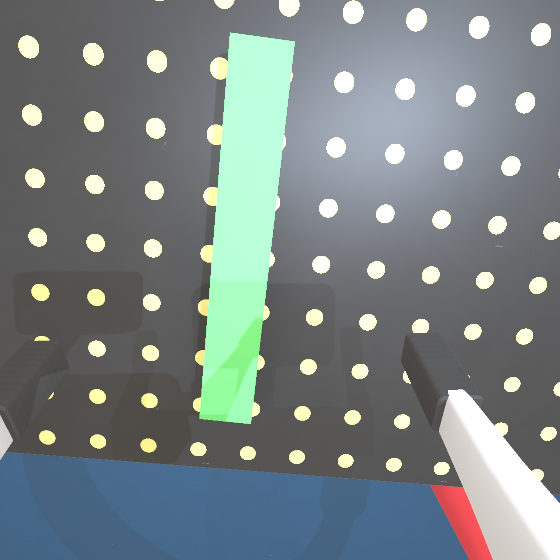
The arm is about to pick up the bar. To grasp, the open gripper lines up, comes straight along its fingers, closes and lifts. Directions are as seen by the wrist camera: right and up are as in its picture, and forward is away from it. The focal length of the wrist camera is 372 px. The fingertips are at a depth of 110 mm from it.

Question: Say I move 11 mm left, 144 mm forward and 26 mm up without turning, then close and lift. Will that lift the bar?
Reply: Yes
